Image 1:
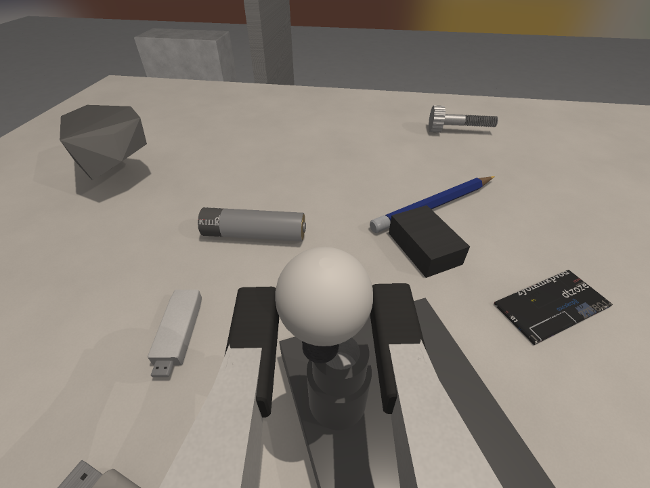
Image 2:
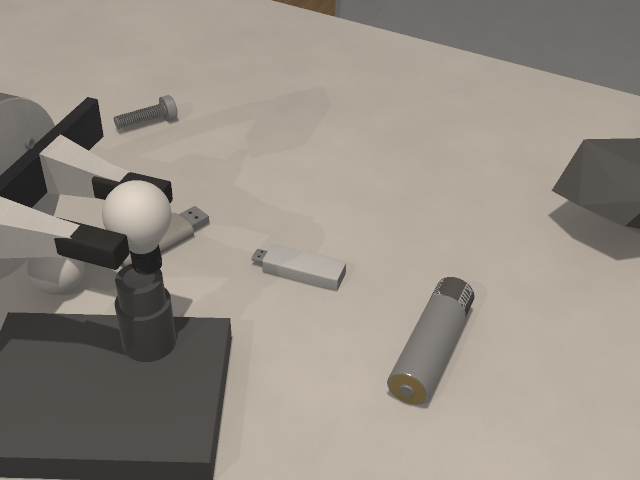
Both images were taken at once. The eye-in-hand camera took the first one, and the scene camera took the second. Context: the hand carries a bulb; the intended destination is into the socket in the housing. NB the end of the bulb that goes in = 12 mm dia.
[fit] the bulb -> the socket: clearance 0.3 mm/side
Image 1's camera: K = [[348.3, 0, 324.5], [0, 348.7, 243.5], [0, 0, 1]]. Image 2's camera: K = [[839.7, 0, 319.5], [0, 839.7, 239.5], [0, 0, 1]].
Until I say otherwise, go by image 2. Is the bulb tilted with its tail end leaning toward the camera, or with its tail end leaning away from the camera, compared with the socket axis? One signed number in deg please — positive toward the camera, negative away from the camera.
2
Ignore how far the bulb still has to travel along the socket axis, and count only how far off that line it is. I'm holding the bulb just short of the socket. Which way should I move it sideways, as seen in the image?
Left.
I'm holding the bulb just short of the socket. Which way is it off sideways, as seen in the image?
Right.
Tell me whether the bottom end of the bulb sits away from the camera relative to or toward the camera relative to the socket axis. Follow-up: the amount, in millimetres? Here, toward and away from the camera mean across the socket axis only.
away, 4.9 mm
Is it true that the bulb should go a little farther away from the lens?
No
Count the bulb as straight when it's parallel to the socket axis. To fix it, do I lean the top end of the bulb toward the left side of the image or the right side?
Right side
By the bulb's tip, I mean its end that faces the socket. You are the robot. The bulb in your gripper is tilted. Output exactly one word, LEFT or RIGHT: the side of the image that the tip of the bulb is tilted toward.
RIGHT
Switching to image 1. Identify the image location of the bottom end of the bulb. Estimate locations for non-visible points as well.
[320, 346]
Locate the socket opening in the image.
[340, 351]
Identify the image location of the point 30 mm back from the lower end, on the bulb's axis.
[324, 288]
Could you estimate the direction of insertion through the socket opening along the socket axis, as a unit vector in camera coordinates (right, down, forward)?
[0.00, 0.72, 0.69]
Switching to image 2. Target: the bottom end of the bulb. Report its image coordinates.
[147, 265]
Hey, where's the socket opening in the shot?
[138, 277]
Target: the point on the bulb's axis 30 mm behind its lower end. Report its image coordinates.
[135, 208]
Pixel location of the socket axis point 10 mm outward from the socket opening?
[135, 258]
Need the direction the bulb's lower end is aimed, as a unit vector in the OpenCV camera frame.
[0.01, 0.74, 0.68]
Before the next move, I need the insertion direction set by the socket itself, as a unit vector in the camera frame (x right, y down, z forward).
[-0.02, 0.76, 0.65]
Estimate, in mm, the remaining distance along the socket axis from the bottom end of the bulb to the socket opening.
1.4 mm
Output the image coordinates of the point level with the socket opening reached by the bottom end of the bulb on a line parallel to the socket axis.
[148, 267]
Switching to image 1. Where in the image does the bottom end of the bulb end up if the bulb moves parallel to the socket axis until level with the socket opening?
[320, 349]
